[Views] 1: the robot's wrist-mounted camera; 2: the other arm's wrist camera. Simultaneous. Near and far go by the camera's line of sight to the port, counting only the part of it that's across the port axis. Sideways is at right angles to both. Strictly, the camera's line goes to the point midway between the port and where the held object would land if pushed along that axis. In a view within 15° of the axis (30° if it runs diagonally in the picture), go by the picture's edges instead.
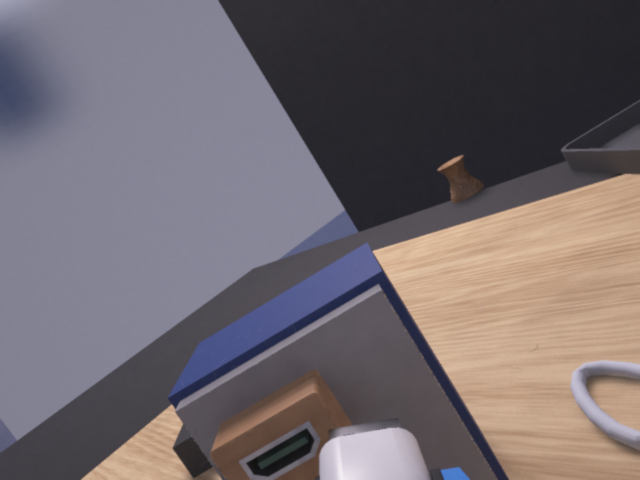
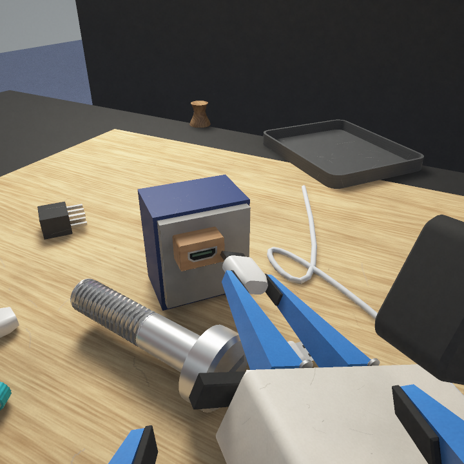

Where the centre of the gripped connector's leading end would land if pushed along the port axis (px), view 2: (230, 255)
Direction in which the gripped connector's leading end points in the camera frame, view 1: [-0.02, -0.16, 0.99]
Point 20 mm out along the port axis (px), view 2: (215, 275)
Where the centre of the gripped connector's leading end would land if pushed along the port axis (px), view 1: (364, 433)
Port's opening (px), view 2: (202, 254)
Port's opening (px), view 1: (282, 455)
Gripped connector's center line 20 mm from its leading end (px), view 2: (246, 275)
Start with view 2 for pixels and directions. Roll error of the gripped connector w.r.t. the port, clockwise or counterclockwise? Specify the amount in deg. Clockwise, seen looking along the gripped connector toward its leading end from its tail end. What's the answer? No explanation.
22° clockwise
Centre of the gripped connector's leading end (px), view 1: (364, 433)
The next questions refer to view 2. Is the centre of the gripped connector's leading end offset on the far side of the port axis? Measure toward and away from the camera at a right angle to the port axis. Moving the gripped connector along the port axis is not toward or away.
Yes
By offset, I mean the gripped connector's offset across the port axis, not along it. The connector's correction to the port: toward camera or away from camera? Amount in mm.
Toward camera, 12 mm.
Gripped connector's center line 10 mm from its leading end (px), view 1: (369, 459)
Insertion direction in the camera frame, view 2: [-0.38, -0.48, 0.79]
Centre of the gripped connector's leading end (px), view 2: (231, 255)
